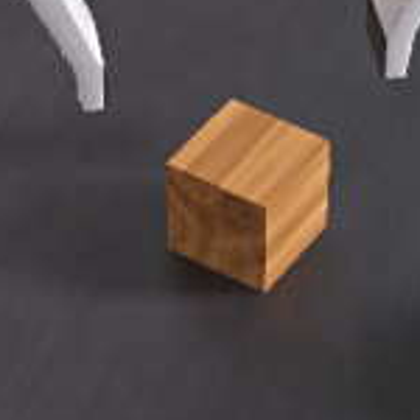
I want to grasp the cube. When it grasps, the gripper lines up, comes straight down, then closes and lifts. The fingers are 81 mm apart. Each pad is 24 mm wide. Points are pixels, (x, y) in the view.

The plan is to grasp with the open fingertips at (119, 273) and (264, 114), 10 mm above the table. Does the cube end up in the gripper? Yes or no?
Yes
